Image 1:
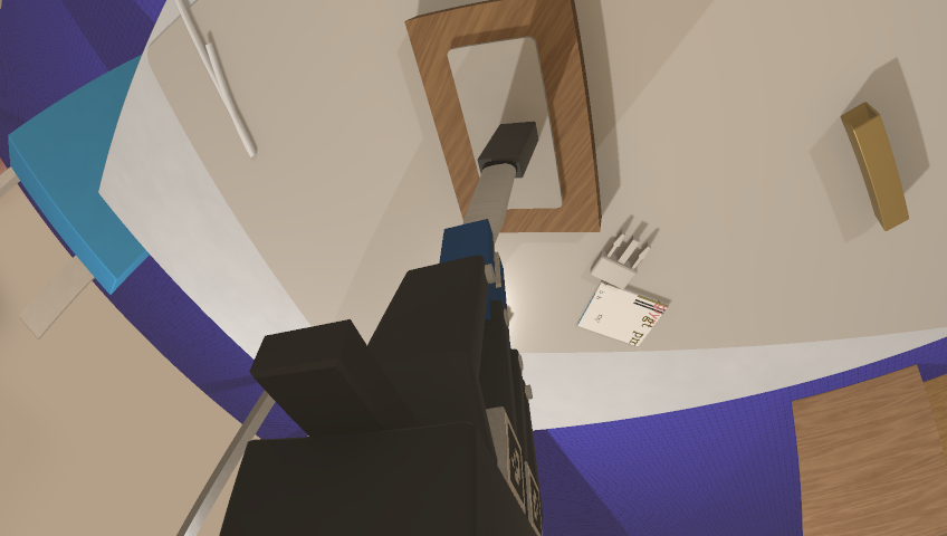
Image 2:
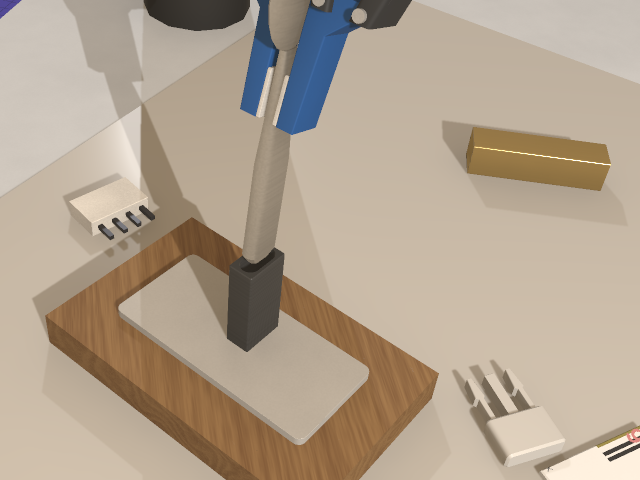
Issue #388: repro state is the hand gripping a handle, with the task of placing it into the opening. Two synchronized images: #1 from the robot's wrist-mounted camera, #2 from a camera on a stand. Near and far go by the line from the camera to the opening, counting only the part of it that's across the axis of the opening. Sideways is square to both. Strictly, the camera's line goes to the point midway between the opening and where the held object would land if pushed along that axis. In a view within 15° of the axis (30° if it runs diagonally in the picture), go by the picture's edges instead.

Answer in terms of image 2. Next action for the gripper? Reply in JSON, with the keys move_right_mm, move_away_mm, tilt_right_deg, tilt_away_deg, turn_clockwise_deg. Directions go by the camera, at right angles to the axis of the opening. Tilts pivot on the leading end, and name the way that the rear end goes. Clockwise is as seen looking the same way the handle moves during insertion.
{"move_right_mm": 0.0, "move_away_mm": -0.5, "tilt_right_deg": -4, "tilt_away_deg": -5, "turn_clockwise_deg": 2}
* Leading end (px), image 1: (500, 168)
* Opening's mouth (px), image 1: (499, 168)
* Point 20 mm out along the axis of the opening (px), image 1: (488, 190)
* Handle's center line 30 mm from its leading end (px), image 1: (489, 201)
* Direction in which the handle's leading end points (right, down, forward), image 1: [0.19, -0.64, 0.74]
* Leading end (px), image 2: (257, 257)
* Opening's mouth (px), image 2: (257, 259)
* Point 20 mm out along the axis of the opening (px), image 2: (260, 220)
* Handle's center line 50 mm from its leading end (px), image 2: (273, 148)
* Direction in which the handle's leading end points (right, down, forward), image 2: [-0.16, 0.79, 0.60]
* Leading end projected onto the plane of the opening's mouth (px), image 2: (257, 258)
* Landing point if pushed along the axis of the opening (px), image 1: (500, 167)
